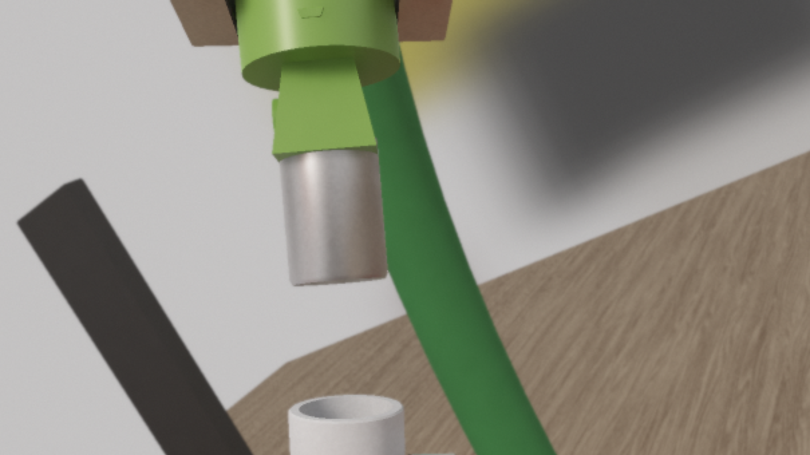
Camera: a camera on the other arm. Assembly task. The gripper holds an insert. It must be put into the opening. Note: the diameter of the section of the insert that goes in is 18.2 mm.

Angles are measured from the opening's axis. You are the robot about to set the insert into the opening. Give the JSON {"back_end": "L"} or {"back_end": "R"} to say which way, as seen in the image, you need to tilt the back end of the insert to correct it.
{"back_end": "R"}

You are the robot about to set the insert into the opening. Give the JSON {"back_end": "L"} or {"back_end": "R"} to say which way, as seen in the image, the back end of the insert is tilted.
{"back_end": "L"}

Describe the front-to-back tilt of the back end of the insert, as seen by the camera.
Leaning away from the camera

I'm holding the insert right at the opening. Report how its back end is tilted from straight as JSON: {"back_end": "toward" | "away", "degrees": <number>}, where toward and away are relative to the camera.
{"back_end": "away", "degrees": 7}

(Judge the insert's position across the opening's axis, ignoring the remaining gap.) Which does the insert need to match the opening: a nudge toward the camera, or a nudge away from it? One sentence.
It needs a nudge away from the camera.
